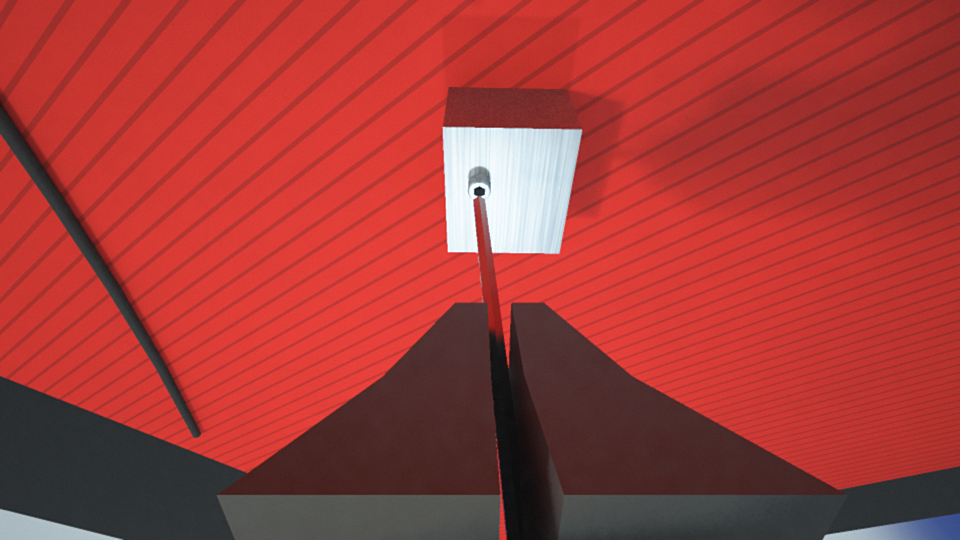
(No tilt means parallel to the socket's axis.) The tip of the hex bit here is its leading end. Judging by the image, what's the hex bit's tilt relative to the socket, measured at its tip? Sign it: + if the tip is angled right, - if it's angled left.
-4°

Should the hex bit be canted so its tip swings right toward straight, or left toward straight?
Right

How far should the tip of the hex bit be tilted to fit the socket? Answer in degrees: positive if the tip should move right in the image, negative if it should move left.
+4°

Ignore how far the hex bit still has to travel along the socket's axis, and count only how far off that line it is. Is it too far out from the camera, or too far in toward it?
Too far in toward the camera, 7.2 mm.

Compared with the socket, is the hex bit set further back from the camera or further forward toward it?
Further forward
